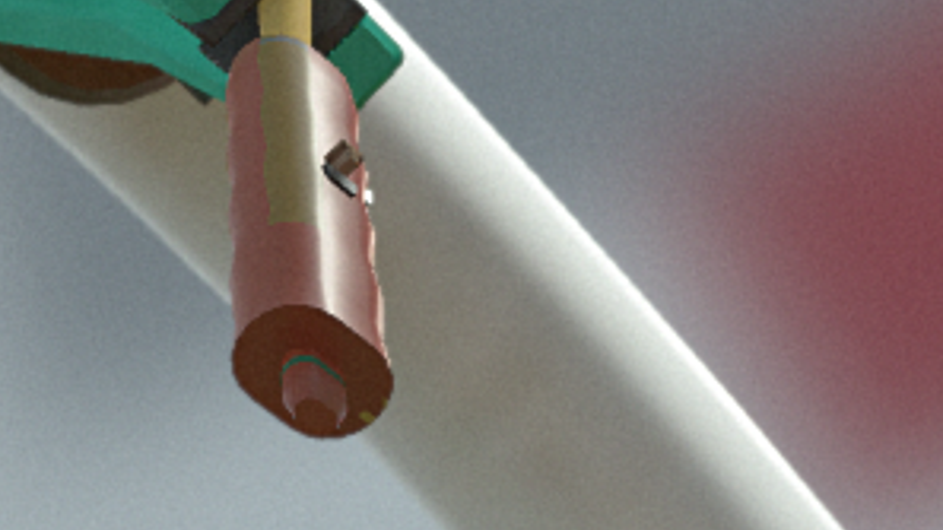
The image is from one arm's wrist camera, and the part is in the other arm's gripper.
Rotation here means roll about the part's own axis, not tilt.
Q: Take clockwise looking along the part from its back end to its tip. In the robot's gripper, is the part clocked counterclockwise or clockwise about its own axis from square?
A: clockwise
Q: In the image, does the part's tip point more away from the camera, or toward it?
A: toward
